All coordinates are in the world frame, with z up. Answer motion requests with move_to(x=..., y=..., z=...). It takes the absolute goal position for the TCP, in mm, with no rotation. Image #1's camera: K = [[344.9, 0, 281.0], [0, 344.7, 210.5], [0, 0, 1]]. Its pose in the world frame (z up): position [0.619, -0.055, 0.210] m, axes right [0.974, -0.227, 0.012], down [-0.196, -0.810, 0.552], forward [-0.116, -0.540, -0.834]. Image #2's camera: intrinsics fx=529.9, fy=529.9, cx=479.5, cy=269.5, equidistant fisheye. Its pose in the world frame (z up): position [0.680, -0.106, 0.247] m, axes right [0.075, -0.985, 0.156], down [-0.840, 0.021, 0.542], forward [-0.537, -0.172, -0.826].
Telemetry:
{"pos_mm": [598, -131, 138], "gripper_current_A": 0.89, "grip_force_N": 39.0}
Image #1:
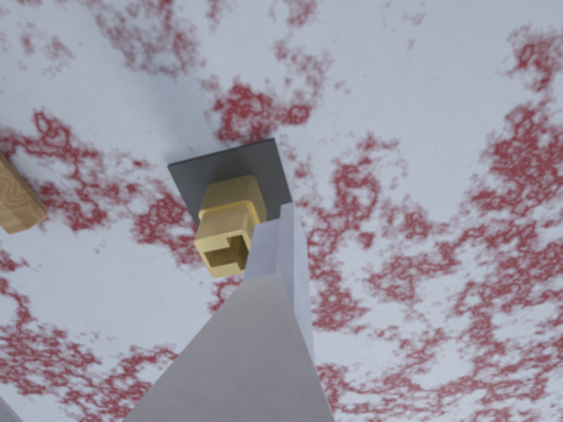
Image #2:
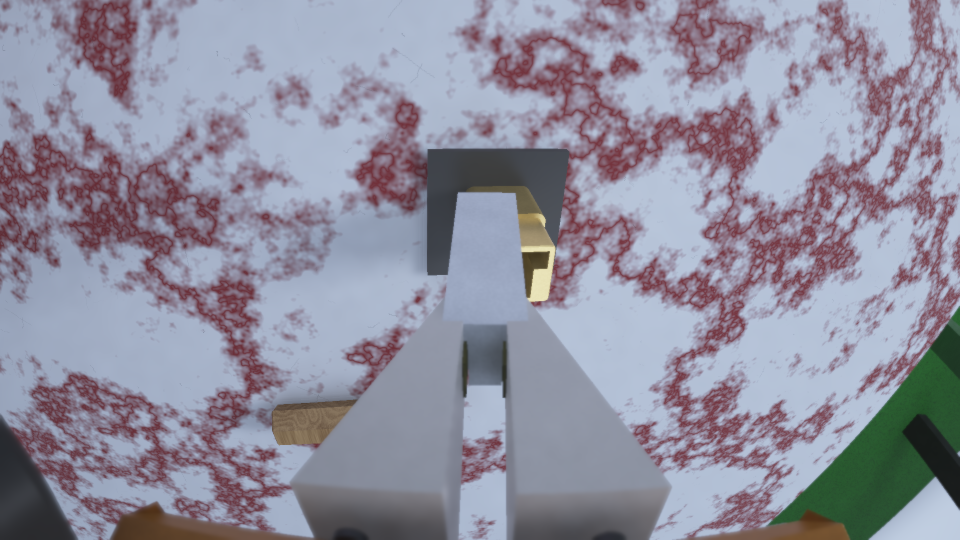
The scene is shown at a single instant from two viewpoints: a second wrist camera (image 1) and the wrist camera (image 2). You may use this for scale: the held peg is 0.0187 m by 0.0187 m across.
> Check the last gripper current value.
0.89 A
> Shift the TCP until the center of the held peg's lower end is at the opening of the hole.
move_to(x=569, y=-148, z=129)
